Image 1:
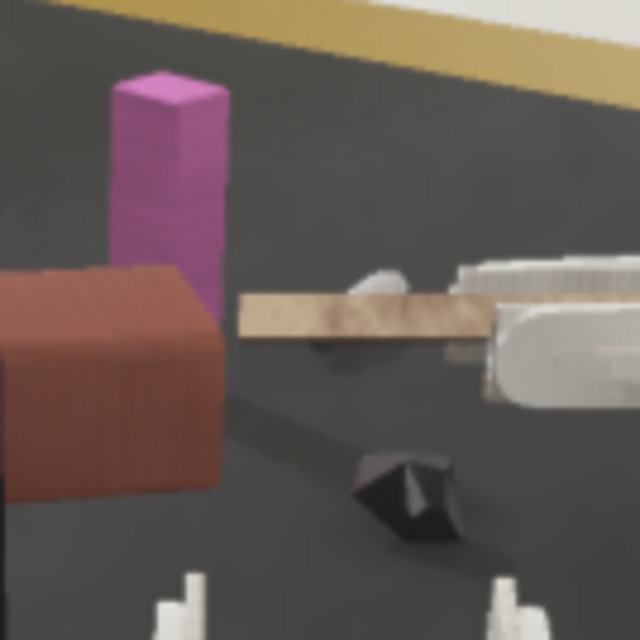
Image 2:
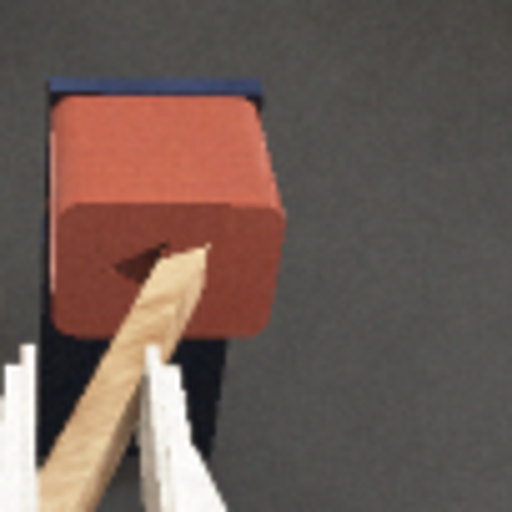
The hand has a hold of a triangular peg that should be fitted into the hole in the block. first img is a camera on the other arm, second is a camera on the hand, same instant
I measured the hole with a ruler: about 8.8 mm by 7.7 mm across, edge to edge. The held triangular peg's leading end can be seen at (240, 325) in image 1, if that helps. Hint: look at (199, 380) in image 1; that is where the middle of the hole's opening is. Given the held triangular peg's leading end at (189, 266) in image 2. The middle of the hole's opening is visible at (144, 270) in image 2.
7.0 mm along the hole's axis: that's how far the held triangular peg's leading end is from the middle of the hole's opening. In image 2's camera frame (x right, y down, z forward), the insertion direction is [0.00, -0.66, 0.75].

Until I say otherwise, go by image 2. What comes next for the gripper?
Tilt the triangular peg's rear end 19° right and 9° away from the camera, pivoting on its tip. Shift the triangular peg 6.2 mm left and 4.6 mm away from the camera. Then guide it straight in.
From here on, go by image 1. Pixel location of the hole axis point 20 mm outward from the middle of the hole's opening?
(339, 371)
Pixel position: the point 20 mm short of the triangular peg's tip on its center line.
(386, 325)
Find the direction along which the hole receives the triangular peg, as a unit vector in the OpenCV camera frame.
[-0.97, 0.10, -0.23]
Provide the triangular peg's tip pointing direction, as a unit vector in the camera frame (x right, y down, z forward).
[-0.99, -0.02, 0.11]
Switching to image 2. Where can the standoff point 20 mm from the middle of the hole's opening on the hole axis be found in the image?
(155, 361)
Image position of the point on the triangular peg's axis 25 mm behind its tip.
(137, 367)
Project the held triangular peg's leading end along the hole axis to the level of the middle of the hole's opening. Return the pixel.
(184, 237)
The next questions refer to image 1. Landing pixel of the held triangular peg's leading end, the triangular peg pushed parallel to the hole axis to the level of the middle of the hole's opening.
(191, 327)
